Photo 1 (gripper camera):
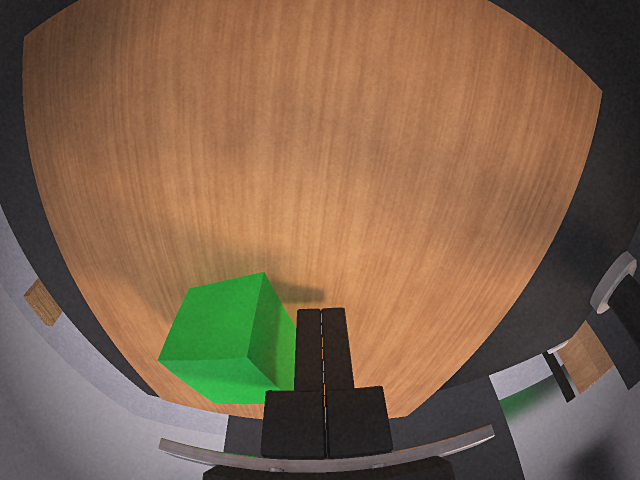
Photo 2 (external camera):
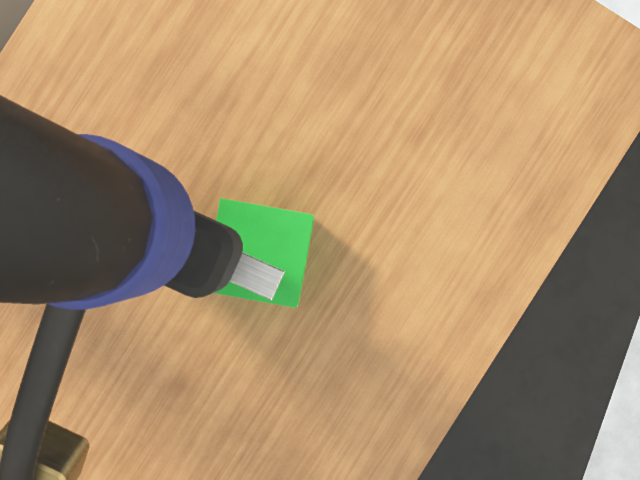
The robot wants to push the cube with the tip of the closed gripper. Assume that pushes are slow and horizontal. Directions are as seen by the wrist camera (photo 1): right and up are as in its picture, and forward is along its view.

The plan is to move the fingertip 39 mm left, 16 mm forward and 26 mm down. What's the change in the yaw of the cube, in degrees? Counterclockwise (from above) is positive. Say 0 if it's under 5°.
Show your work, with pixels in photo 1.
The push goes from [321, 312] to [260, 342].
In photo 1, it goes mostly left.
The center of mass is at [235, 344]. Projected to the push's height, it's at [240, 322].
The push's line passes below the center of mass.
Pushing left, below the center of mass, turns it clockwise.
Answer: -44

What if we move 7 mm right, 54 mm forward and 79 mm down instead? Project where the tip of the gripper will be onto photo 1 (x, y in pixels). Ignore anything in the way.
[329, 382]

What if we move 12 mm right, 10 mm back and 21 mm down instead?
[344, 354]

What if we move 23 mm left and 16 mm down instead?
[279, 339]

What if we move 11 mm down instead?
[321, 330]

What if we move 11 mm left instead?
[301, 312]

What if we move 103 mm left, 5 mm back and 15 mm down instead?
[157, 326]
